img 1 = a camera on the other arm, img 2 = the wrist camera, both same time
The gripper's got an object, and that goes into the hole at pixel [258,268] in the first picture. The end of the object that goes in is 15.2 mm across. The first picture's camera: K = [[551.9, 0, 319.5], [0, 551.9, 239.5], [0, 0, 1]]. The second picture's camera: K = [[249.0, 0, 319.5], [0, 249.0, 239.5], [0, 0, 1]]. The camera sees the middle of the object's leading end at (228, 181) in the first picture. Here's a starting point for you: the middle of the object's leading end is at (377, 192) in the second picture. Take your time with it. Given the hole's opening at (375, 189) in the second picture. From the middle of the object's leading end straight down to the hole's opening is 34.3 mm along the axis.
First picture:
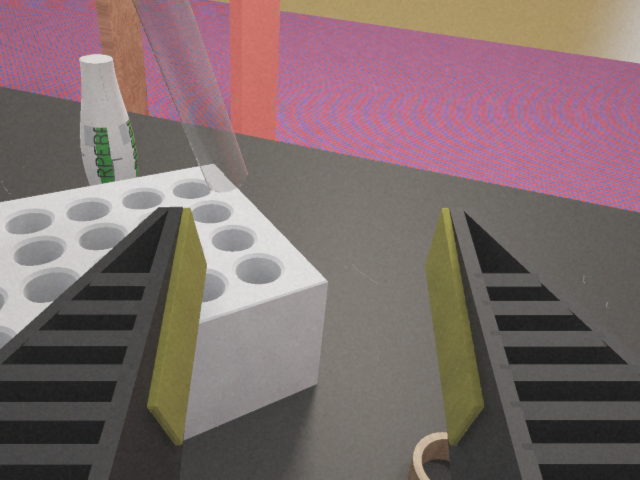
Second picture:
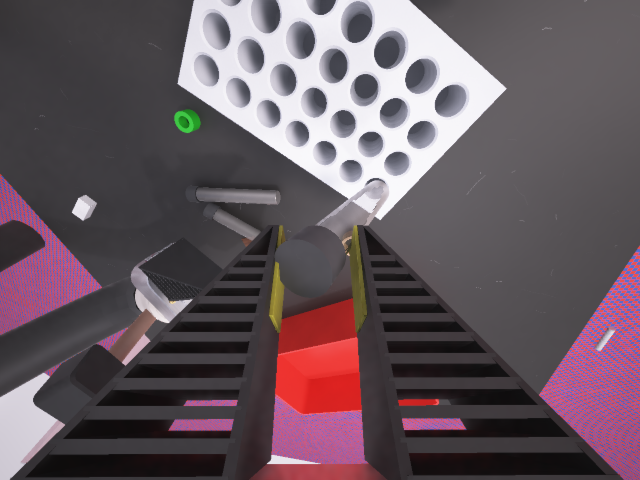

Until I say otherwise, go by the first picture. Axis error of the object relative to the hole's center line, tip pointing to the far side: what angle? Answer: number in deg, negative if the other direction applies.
6
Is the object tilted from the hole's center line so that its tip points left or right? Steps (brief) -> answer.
Tip at (228, 181)
50 mm back along its center line: (178, 47)
If it were straight, that would be at (226, 38)
The difference has a component of 47.2 px left
At about 3.31 px/mm, that's 47.2 / 3.31 = 14.3 mm
Its back end leans asin(14.3 / 50) = 17° that way, so its tip points right
So: Right
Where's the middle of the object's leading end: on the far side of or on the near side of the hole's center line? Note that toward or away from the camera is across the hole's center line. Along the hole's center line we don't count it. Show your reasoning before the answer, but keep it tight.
The first picture: tip at (228, 181), hole at (258, 268)
The second picture: tip at (377, 192), hole at (375, 189)
Let g be the gap along the axis, d the offset away from the first picture's camera, and s the offset to the right in the first picture
s ≈ -11.3 mm
In the first picture it looks 31.3 mm out along the axis: 0.8 g + 0.59 d + 0.02 s = 31.3
In the second picture it looks 1.2 mm across the axis (right is positive): 0.91 d + 0.42 s = 1.2
Solving: g = 34.6 mm, d = 6.5 mm
So: Far side
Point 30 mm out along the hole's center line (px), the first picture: (259, 200)
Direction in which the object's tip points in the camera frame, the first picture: [0.20, 0.74, 0.64]
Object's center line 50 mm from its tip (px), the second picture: (355, 215)
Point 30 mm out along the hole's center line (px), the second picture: (375, 207)
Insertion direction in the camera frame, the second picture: [0.17, -0.57, 0.80]
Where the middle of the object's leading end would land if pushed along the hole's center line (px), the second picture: (376, 173)
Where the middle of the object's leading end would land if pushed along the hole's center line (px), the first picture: (229, 258)
